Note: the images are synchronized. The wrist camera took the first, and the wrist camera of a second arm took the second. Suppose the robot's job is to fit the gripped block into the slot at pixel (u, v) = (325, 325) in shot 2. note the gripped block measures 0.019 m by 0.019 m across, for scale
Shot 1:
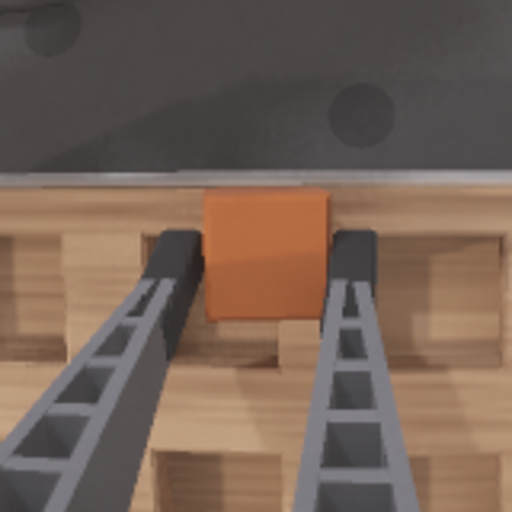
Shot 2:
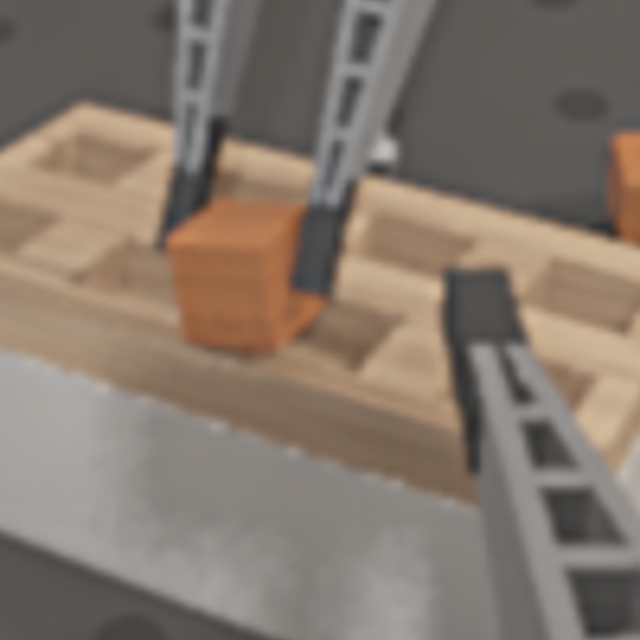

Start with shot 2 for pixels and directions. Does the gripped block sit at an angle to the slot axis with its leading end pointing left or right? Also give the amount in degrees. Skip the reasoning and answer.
Right, 10 degrees
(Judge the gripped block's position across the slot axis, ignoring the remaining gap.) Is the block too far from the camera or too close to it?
Too close to the camera, by 5 mm.
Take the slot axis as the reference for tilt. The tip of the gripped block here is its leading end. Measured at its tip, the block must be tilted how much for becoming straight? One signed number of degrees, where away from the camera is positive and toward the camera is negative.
+5°
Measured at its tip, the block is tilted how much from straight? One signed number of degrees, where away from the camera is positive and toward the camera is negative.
-5°
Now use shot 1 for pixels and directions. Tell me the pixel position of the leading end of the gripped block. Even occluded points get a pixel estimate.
(261, 243)
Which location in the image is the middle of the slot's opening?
(211, 303)
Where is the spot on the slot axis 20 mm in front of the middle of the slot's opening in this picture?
(185, 324)
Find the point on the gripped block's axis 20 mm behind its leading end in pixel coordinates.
(267, 257)
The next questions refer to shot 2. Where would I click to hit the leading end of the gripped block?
(254, 327)
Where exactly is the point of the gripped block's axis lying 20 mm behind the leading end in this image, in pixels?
(239, 226)
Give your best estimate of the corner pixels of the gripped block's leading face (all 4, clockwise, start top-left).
(190, 343), (236, 303), (317, 312), (274, 354)
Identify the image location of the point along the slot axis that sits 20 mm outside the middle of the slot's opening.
(331, 229)
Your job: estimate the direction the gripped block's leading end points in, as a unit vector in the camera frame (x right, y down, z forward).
[0.13, 0.91, 0.39]
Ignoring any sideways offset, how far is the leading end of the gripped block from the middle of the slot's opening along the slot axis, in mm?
2 mm
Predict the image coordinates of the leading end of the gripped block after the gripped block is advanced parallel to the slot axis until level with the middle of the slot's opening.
(254, 336)
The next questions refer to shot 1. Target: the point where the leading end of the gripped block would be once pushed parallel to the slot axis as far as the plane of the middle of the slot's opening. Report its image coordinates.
(263, 242)
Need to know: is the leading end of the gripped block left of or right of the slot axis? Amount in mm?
Right, 9 mm
